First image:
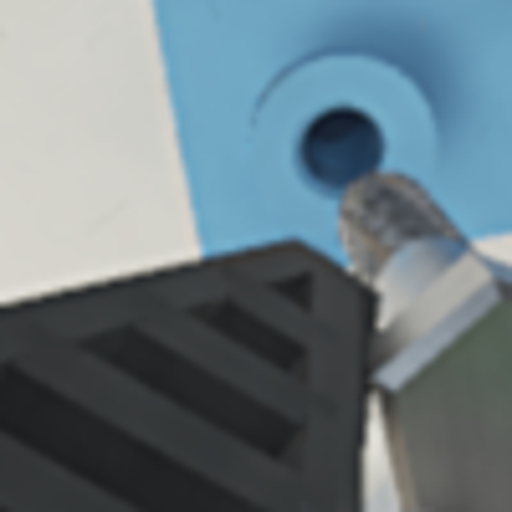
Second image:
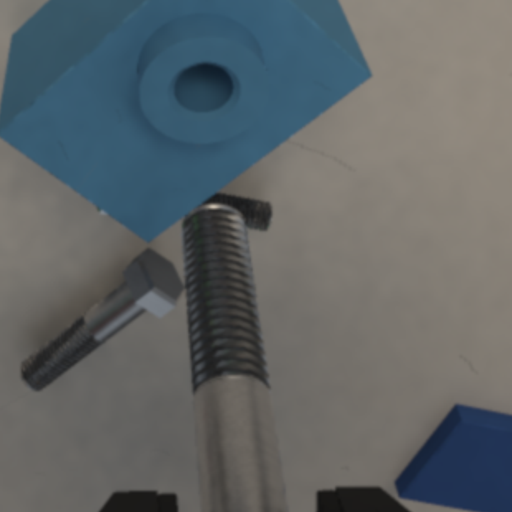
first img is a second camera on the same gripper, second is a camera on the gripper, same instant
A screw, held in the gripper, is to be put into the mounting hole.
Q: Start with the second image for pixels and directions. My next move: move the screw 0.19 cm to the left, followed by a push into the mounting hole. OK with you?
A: No. That move goes the wrong way. Swing the screw's rear end 2° nearer to the camera, pivoting on its tip. Shift the screw 0.19 cm to the right. Then push it straight in.
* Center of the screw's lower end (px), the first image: (384, 216)
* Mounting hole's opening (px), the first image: (343, 149)
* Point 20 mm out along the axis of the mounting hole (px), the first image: (355, 183)
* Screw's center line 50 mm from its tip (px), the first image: (494, 388)
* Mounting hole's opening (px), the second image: (204, 92)
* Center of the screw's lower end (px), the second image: (213, 225)
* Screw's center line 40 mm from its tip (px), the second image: (241, 483)
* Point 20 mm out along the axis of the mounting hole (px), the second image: (216, 163)
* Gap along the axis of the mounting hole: 3.37 cm
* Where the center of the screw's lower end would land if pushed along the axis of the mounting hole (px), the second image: (193, 95)
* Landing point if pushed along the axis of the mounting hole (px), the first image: (358, 153)
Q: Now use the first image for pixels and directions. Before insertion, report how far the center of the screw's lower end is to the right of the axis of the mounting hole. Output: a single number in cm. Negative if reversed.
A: 0.19
